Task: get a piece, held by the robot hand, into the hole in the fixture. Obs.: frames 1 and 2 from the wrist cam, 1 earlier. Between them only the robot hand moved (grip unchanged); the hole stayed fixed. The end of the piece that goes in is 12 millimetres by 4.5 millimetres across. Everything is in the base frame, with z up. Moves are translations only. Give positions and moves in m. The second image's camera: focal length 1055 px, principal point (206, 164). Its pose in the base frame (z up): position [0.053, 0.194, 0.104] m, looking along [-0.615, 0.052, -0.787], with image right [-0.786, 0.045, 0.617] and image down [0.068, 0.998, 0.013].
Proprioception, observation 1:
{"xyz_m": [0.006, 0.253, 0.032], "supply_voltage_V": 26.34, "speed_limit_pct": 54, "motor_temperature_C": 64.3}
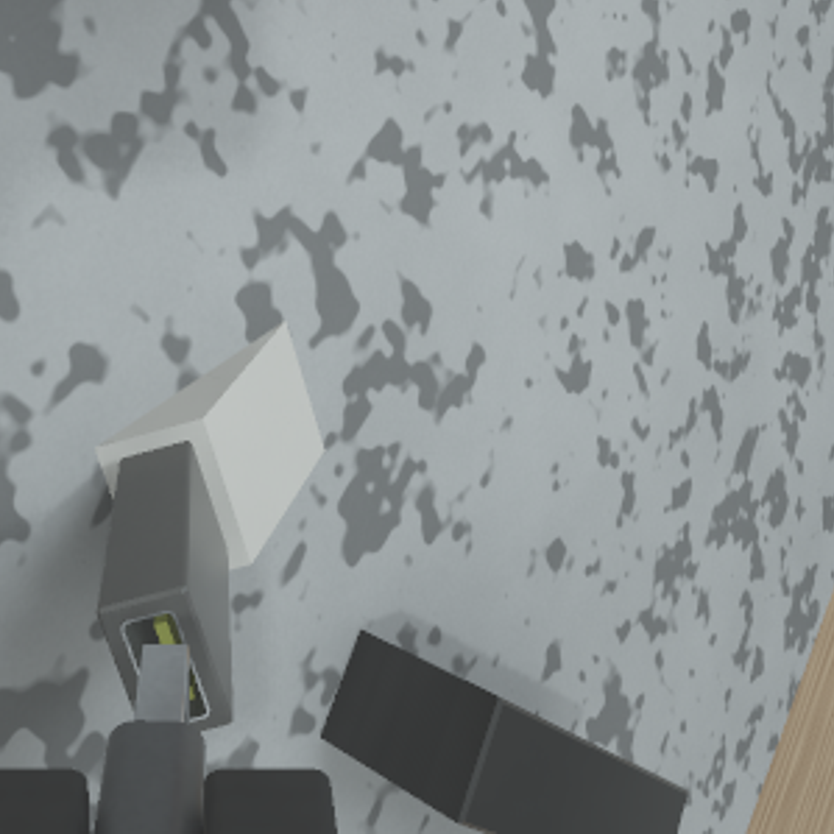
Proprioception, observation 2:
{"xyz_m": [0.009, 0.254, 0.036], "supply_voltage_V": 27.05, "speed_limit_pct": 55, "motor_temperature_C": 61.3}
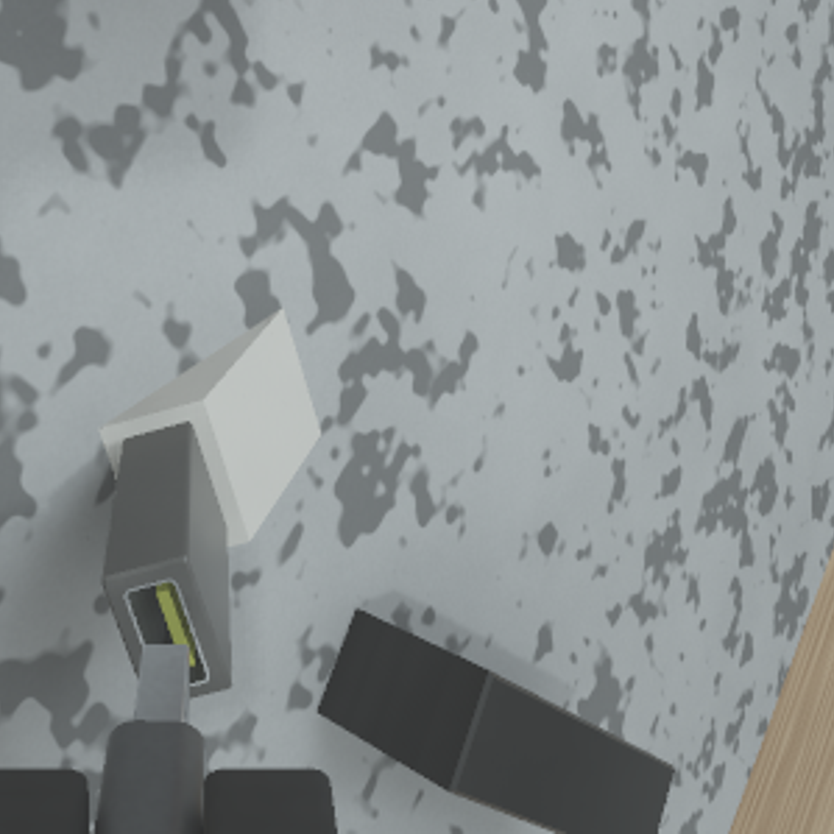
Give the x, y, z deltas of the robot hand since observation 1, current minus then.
[0.003, 0.001, 0.004]
